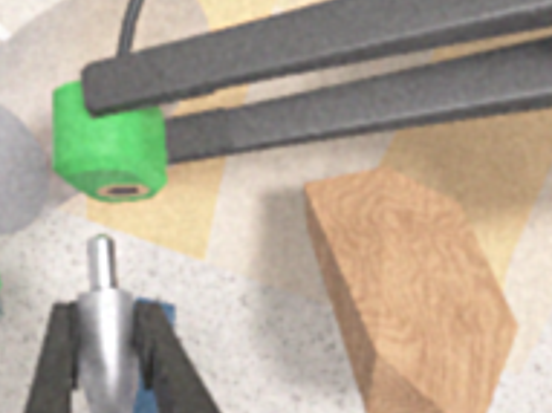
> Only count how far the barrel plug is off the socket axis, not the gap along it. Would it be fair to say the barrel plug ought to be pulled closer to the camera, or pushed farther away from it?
pulled
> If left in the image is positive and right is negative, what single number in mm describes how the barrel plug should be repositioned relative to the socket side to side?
-5 mm
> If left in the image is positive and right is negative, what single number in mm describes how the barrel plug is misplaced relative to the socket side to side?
+5 mm
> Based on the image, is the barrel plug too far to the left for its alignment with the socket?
Yes
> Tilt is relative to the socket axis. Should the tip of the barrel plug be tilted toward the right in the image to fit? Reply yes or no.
yes
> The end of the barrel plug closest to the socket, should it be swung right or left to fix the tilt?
It should be swung right.
